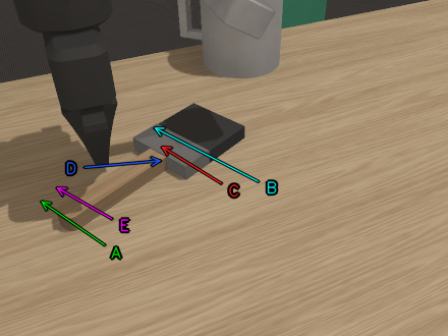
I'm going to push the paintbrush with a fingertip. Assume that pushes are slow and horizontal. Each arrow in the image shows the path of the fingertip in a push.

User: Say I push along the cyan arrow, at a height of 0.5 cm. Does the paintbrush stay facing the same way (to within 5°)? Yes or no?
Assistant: No
